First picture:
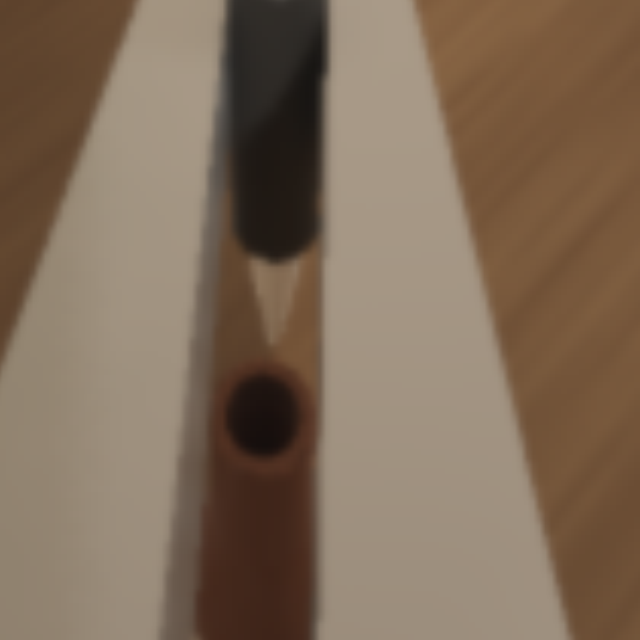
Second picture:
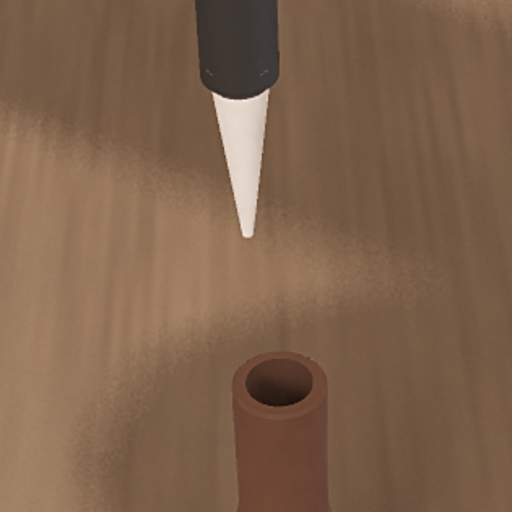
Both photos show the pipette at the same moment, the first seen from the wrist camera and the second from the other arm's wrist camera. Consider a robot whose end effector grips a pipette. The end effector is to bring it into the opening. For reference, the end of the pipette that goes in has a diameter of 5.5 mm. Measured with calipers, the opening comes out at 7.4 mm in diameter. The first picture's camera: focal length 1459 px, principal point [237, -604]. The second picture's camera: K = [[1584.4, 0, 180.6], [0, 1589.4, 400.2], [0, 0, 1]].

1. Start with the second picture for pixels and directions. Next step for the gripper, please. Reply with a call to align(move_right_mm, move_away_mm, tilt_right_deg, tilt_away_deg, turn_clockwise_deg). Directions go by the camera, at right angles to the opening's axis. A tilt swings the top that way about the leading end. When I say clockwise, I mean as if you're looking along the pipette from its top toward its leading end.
align(2.6, -1.2, 0, 0, 0)
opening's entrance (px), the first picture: [262, 415]
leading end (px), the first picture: [273, 338]
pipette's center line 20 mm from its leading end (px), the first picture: [275, 211]
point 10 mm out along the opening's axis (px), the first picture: [263, 362]
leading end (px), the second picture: [247, 234]
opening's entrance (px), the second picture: [279, 382]
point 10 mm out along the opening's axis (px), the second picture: [277, 314]
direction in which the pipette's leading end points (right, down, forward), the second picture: [0.07, 0.70, 0.72]
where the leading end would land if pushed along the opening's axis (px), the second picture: [255, 375]
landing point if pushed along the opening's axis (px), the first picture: [272, 447]
